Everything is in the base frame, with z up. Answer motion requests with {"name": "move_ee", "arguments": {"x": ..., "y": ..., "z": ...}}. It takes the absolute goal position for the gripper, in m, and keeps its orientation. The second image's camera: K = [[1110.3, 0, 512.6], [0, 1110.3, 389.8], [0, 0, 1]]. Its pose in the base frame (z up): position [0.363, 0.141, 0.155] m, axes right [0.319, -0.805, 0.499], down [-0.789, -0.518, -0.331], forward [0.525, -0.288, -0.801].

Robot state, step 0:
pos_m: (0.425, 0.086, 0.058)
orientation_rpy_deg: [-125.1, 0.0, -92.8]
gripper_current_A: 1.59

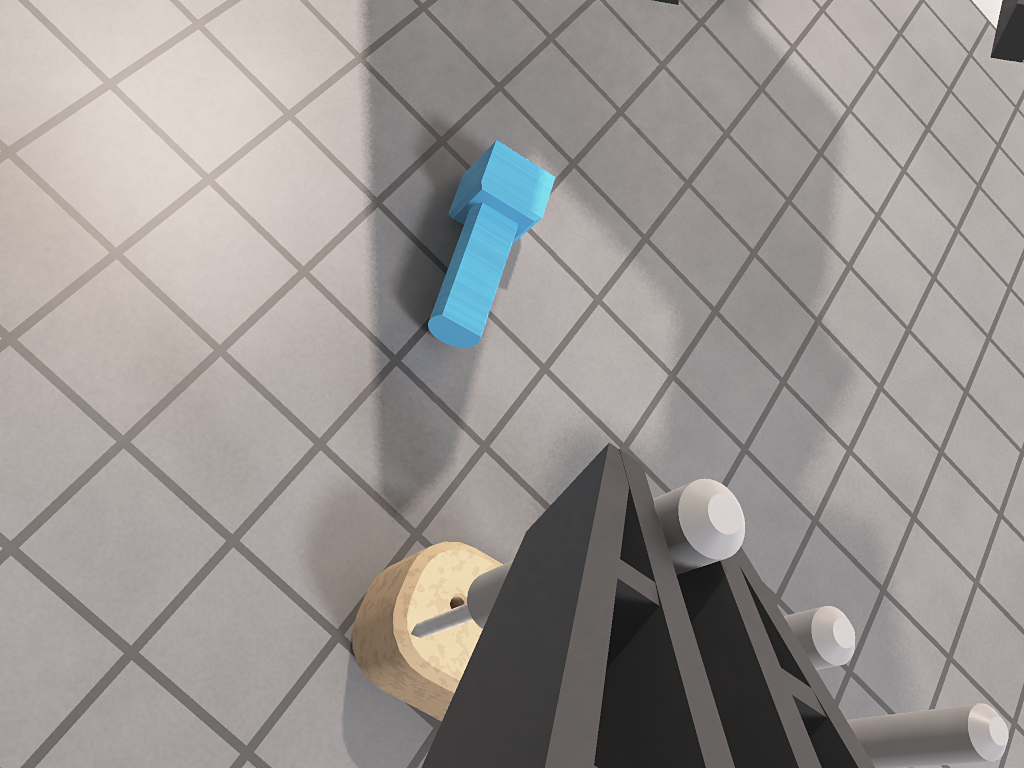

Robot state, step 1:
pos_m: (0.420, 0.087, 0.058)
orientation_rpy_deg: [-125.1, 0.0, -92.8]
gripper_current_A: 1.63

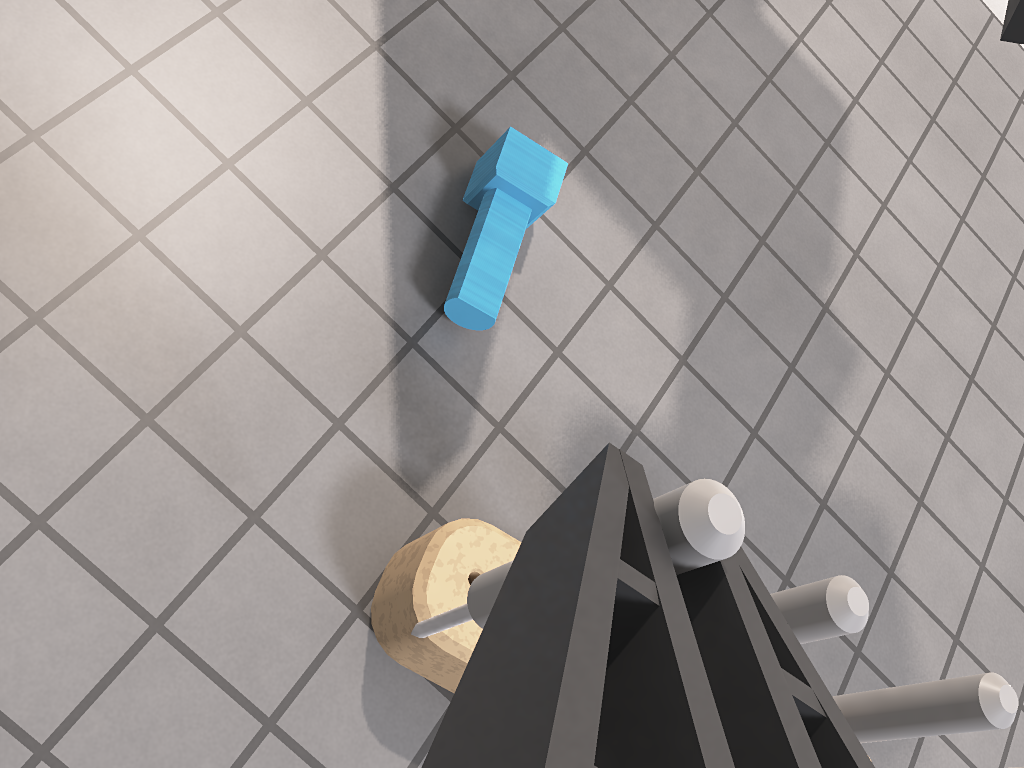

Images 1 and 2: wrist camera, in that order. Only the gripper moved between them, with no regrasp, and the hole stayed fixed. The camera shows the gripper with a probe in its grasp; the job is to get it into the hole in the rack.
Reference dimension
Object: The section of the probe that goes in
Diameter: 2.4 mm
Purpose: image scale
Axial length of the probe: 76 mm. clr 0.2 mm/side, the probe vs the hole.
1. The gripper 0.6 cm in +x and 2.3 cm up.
{"name": "move_ee", "arguments": {"x": 0.426, "y": 0.087, "z": 0.081}}

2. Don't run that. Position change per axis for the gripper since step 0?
(-0.005, 0.001, 0.000)
